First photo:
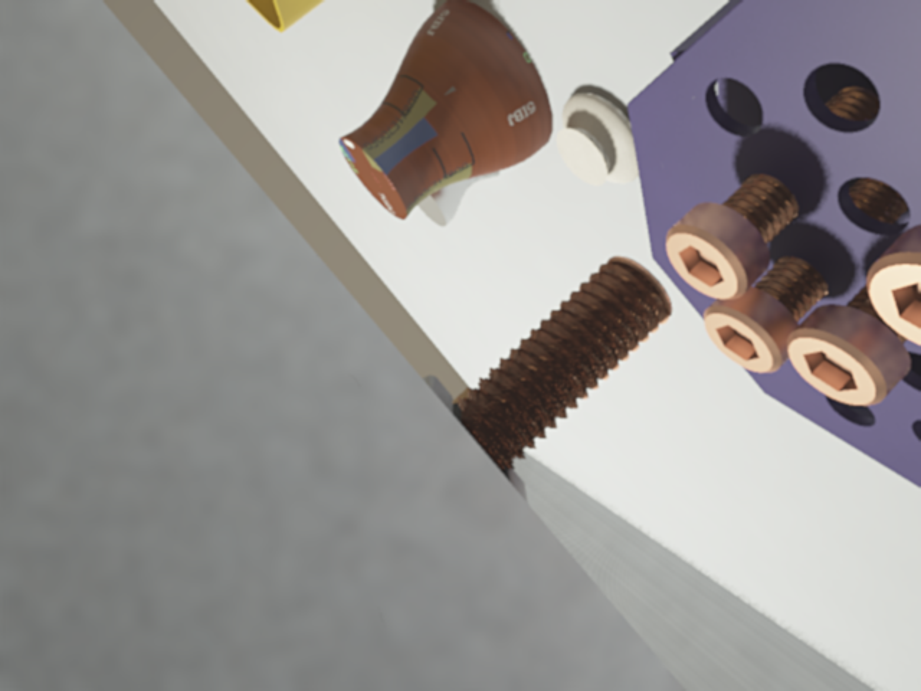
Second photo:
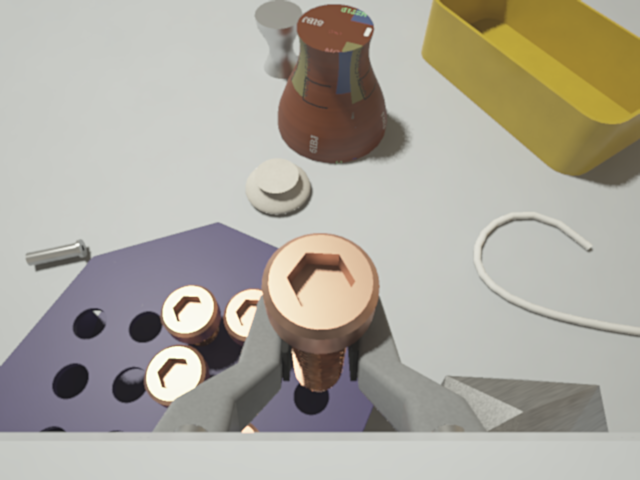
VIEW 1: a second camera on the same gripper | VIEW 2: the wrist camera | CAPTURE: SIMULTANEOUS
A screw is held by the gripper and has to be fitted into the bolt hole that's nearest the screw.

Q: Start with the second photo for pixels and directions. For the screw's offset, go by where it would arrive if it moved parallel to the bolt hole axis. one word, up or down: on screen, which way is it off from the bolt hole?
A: down
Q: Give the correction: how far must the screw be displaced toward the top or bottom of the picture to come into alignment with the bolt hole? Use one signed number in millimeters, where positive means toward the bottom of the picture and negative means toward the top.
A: -4.1 mm
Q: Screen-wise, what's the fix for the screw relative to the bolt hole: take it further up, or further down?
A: Take it further up on the screen.
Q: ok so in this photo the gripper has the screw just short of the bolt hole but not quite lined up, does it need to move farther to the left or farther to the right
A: farther to the left
